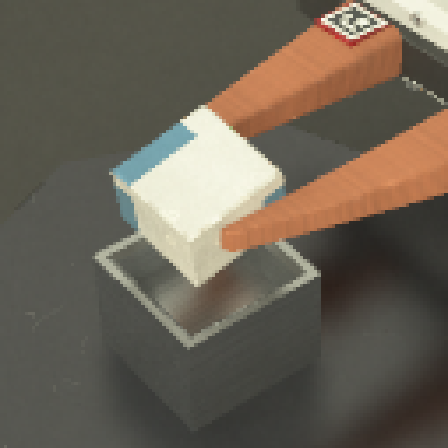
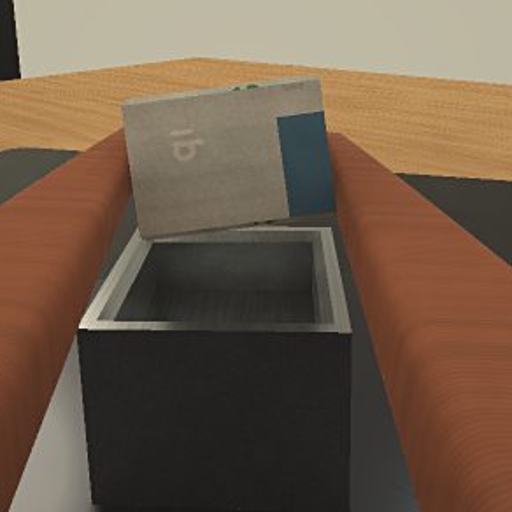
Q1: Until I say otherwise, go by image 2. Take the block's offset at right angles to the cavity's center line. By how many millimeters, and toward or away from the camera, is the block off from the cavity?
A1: 3.2 mm toward the camera.

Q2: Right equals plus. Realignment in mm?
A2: -3.6 mm

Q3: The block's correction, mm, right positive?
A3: -3.6 mm

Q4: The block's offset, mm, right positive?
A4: 3.6 mm

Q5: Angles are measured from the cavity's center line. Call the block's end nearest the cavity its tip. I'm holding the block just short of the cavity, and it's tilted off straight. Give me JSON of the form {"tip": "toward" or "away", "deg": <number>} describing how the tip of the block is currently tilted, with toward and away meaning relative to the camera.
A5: {"tip": "toward", "deg": 10}

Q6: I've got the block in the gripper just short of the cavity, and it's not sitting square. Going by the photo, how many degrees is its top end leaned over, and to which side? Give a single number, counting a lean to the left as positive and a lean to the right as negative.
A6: 6°

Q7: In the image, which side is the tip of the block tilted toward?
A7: Right
